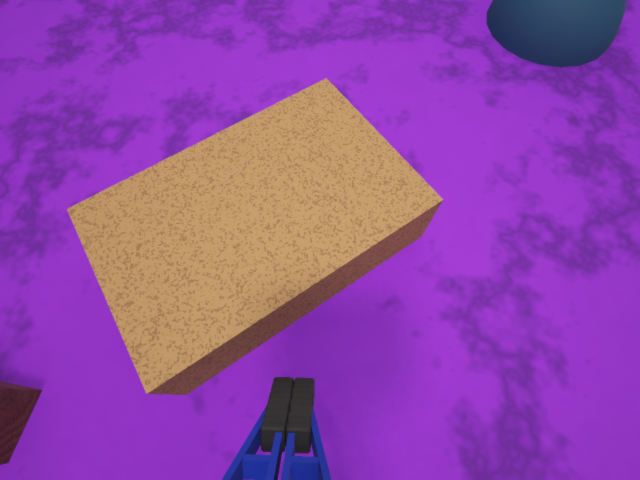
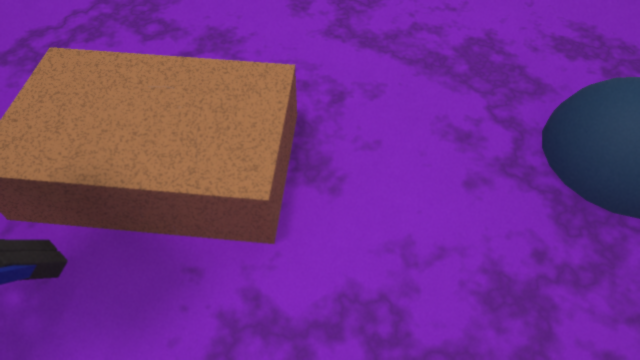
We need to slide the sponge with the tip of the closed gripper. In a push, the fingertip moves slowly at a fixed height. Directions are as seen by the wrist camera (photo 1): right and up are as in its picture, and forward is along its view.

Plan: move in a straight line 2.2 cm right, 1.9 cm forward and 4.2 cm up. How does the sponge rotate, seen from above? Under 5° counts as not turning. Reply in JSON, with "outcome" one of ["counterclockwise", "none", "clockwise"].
{"outcome": "counterclockwise"}

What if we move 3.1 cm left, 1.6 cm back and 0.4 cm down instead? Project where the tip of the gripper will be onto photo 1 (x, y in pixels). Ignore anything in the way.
(175, 426)
